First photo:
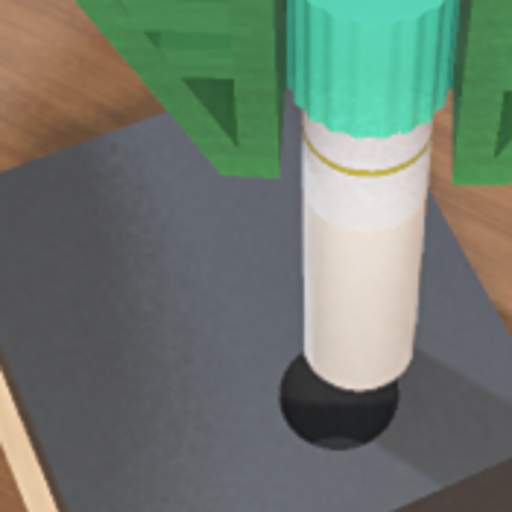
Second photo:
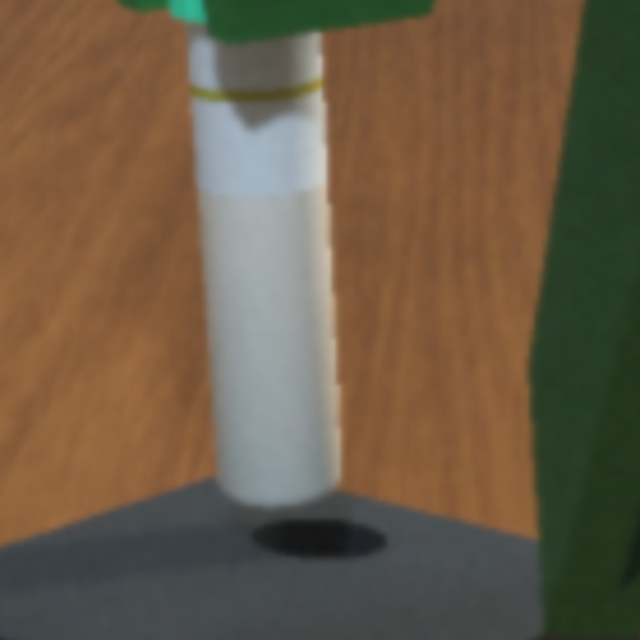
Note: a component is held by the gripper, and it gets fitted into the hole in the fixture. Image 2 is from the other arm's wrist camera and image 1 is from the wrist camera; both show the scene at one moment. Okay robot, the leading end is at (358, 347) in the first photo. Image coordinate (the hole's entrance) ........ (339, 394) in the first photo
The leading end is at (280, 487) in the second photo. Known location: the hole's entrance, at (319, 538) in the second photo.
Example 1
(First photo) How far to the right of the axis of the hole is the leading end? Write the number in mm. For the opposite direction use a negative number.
1.8
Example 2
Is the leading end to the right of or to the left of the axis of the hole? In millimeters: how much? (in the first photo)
Right, 1.8 mm
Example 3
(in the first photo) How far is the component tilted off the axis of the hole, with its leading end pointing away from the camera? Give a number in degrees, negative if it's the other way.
-6
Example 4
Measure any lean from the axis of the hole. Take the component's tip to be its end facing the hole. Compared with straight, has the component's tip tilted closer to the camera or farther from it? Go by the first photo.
Closer to the camera.
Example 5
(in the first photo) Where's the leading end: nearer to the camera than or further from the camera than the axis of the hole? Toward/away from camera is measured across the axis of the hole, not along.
Further
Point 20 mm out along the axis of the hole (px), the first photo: (341, 300)
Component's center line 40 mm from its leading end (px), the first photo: (369, 83)
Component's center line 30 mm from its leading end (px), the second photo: (259, 142)
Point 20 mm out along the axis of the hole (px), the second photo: (329, 311)
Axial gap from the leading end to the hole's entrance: 4.4 mm
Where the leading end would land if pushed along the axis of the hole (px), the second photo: (278, 536)
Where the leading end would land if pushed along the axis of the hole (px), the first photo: (357, 366)
